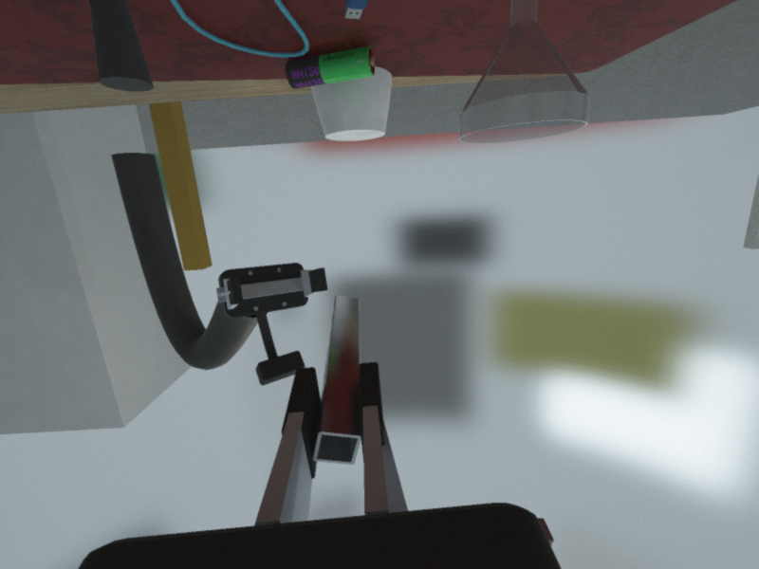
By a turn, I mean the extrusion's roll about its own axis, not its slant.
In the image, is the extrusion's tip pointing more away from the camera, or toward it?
Away
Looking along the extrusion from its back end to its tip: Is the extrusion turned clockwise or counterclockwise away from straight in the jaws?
Clockwise
